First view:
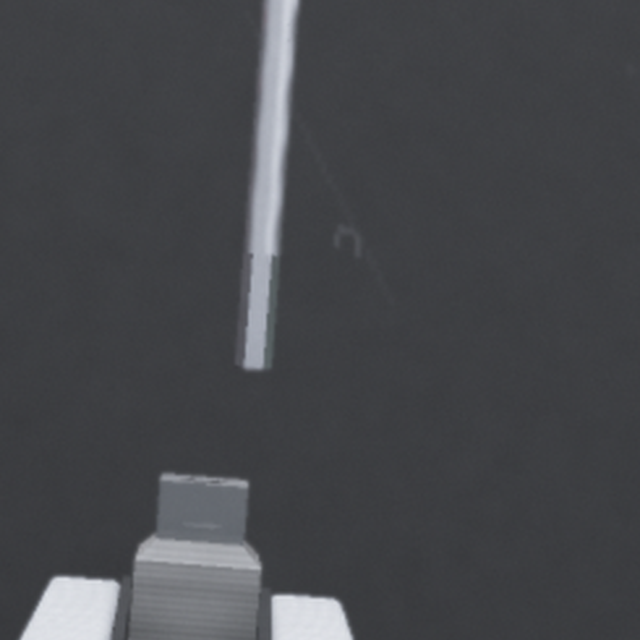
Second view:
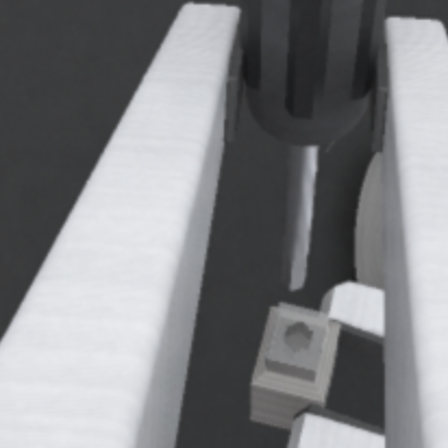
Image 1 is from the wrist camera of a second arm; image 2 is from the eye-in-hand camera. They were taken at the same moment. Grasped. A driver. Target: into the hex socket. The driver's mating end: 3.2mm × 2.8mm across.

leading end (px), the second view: (293, 279)
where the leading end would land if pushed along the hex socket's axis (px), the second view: (291, 307)

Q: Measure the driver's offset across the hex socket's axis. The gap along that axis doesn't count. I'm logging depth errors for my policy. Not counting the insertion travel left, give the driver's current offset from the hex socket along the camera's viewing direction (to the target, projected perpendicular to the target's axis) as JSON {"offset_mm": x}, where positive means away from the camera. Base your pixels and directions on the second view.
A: {"offset_mm": 3.7}
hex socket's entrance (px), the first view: (204, 480)
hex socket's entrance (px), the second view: (298, 336)
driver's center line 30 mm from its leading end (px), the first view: (279, 29)
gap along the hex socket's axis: 9.7 mm

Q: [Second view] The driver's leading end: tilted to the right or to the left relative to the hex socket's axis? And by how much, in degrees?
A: 0 degrees
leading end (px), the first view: (252, 369)
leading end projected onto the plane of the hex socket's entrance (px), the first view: (244, 481)
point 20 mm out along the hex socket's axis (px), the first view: (222, 247)
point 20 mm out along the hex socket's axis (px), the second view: (303, 278)

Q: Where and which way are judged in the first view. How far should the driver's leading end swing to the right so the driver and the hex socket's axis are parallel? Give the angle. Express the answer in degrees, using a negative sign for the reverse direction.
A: 0
